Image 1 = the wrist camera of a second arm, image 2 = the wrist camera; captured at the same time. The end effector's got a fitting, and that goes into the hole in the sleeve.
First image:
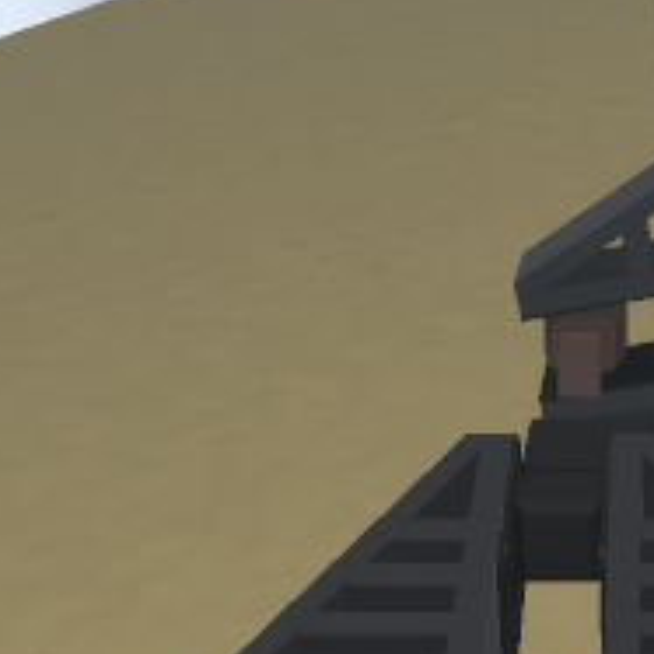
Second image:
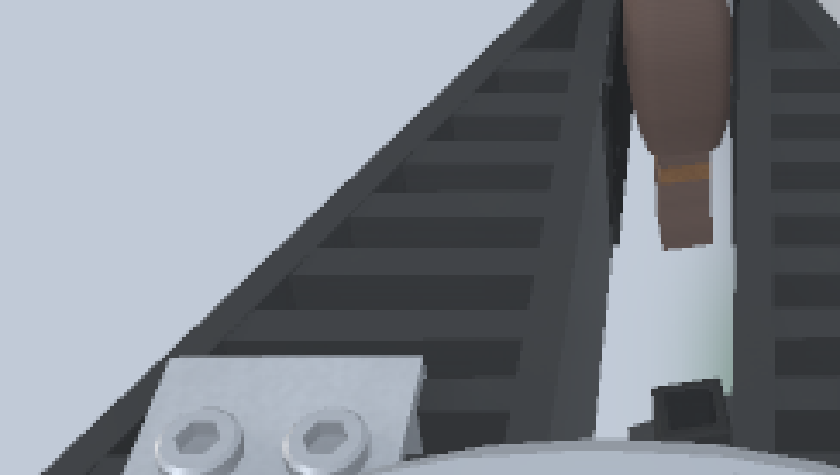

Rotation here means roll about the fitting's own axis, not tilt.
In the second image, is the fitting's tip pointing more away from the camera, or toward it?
away
